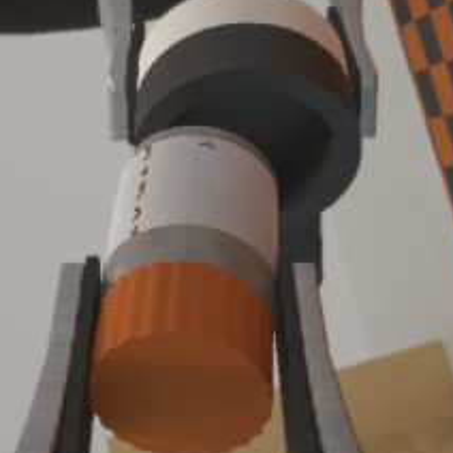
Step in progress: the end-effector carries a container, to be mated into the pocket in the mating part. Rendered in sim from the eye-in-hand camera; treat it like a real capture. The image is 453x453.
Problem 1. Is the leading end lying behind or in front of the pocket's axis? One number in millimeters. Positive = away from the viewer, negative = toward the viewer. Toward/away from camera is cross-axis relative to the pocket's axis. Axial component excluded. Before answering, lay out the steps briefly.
Leading end at [199, 179], pocket at [247, 156]
Gap along the axis ≈ 10.5 mm
Pushed straight in, it lands at [198, 134]
Its miss has a component of 22.9 px toward the viewer
Scale that way ≈ 3.99 px/mm
Offset = 22.9 / 3.99 = 5.7 mm
Answer: -5.7
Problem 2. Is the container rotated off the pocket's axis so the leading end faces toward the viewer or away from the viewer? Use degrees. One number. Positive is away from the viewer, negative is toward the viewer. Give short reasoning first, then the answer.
If it were straight, the container would be seen about 47° from end-on
It's seen about 43° from end-on
Its rear end leans 47 - 43 = 4° toward the viewer, so its leading end points away from the viewer
Answer: 4
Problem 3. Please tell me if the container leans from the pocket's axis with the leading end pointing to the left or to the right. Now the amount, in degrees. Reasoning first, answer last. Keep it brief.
Leading end at [199, 179]
30 mm back along its center line: [186, 325]
If it were straight, that would be at [201, 336]
The difference has a component of 15.1 px to the left
At about 6.88 px/mm, that's 15.1 / 6.88 = 2.2 mm
Its rear end leans asin(2.2 / 30) = 4° that way, so its leading end points to the right
Answer: Right, 4°
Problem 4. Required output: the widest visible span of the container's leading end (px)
131 px
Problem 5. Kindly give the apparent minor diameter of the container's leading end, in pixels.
100 px
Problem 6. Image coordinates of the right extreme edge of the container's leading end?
[265, 180]
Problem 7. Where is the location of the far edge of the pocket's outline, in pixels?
[249, 217]
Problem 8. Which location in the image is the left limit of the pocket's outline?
[159, 159]
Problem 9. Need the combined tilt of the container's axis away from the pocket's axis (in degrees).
6°
